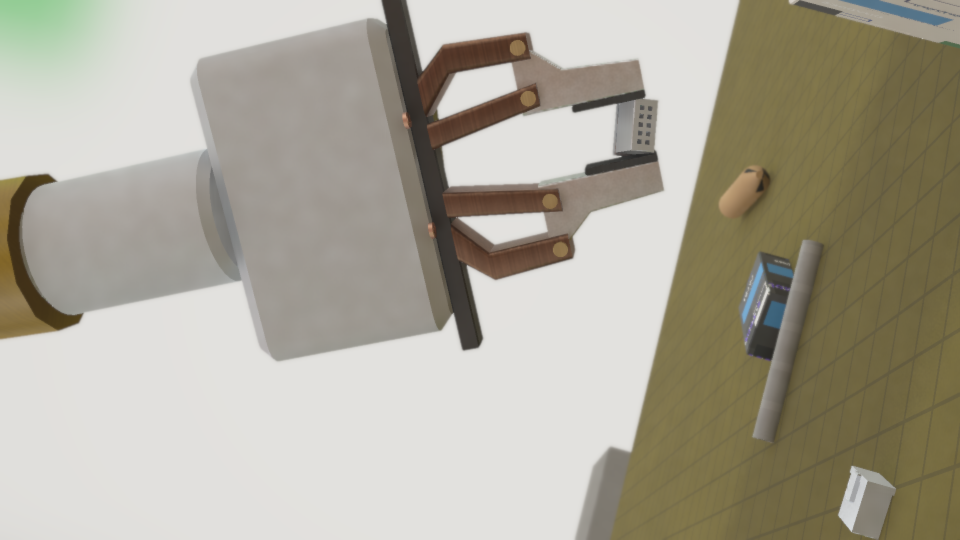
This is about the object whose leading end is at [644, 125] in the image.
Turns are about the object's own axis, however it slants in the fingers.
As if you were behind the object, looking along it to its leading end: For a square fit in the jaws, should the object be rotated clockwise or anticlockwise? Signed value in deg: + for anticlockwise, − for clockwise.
-18
